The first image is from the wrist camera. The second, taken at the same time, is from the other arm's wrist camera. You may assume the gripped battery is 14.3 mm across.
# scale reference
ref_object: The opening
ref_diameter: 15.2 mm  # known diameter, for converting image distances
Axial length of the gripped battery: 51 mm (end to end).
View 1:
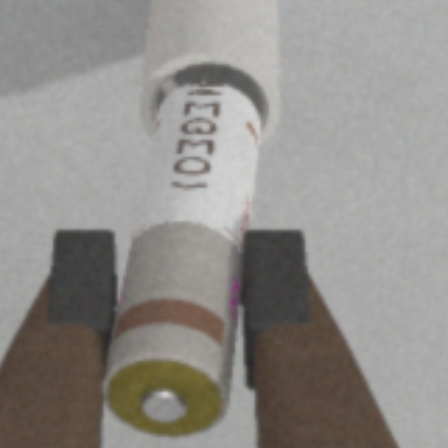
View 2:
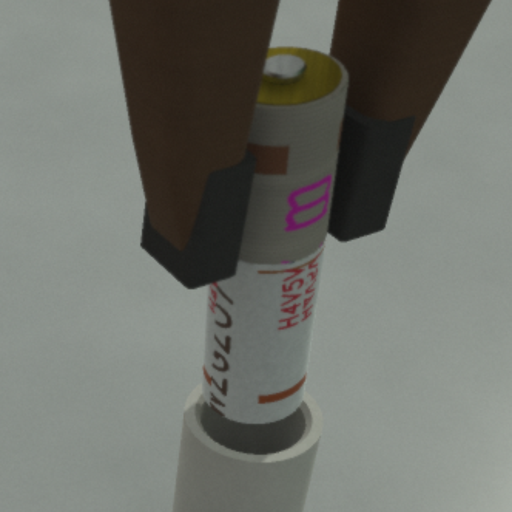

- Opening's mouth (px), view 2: (252, 414)
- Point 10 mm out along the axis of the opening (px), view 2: (262, 362)
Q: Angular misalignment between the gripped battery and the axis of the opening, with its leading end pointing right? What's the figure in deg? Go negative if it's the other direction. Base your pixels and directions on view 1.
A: 4
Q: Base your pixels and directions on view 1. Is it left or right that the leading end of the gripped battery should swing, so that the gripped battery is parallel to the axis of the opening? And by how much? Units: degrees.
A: Left, 4°
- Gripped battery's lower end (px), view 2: (252, 391)
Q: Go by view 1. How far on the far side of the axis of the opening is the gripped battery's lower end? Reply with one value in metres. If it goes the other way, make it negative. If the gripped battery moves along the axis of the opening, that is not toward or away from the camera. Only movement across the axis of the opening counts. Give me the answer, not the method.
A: -0.001
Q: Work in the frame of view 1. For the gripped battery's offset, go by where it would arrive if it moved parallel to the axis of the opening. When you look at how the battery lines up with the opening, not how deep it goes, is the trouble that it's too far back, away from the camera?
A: No
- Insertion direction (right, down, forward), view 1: [0.04, -0.69, 0.73]
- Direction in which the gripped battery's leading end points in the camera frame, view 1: [0.11, -0.69, 0.72]
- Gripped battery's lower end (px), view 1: (208, 122)
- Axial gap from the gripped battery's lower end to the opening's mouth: 0.004 m
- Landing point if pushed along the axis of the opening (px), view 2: (249, 410)
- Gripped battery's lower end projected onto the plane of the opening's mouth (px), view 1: (209, 105)
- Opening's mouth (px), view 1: (209, 110)
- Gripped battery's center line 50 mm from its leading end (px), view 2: (282, 74)
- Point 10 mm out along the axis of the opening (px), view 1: (207, 155)
